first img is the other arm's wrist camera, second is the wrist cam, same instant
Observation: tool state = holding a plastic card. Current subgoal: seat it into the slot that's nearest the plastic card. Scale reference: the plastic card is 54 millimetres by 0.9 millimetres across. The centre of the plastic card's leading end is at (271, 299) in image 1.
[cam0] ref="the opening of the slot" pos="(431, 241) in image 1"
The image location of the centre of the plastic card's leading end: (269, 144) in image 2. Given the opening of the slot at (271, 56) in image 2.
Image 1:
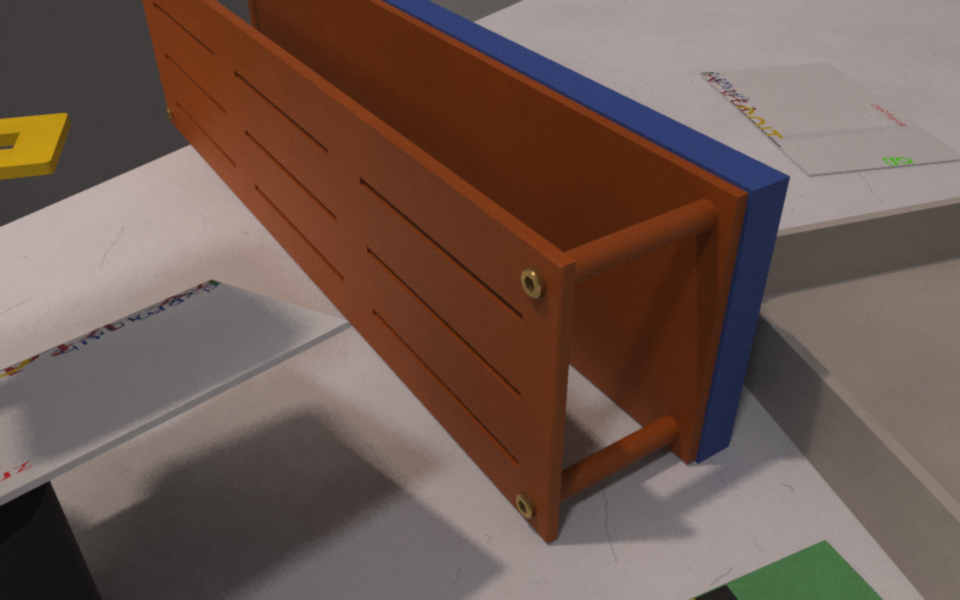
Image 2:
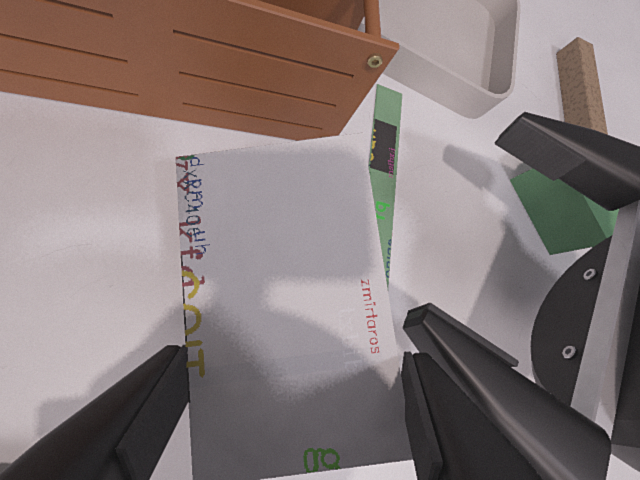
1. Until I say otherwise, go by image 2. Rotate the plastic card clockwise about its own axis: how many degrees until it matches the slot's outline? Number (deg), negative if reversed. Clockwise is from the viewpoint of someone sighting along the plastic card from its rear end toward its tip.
21

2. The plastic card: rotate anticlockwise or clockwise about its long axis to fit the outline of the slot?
Clockwise

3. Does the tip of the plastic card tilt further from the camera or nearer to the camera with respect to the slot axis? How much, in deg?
Nearer, 3°

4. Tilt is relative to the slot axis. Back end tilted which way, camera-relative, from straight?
Away from the camera.

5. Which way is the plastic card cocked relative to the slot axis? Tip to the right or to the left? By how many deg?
Left, 7°

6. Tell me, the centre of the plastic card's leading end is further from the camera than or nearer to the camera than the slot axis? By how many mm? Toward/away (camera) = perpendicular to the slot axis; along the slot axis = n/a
Further, 0.3 mm

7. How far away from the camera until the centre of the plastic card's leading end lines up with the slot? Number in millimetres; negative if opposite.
-0.3
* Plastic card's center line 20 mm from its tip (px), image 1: (153, 353)
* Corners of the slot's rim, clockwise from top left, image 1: (360, 177), (520, 313), (520, 322), (361, 185)
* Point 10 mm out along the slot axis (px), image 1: (380, 259)
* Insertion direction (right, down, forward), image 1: [0.83, -0.33, 0.44]
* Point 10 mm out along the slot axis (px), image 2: (270, 84)
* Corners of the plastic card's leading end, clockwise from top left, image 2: (180, 155), (358, 132), (357, 134), (181, 157)
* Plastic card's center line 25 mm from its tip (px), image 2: (278, 229)
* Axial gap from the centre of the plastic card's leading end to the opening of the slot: 29.9 mm
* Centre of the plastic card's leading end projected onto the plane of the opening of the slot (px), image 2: (271, 57)
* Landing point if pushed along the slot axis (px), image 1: (431, 243)

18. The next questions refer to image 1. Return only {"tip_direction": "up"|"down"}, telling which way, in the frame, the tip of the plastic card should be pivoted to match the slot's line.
{"tip_direction": "down"}

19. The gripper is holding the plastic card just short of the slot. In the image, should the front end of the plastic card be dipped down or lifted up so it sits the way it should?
down
